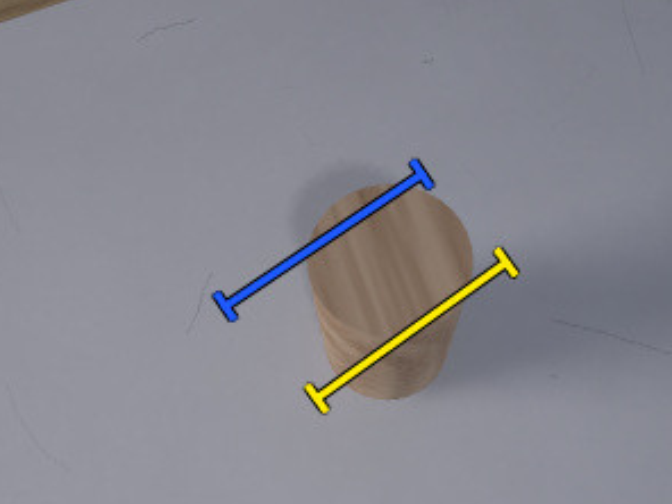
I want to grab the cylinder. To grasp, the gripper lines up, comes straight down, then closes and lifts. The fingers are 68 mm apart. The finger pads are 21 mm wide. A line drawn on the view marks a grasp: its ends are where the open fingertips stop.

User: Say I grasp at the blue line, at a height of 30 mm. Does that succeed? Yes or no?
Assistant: No
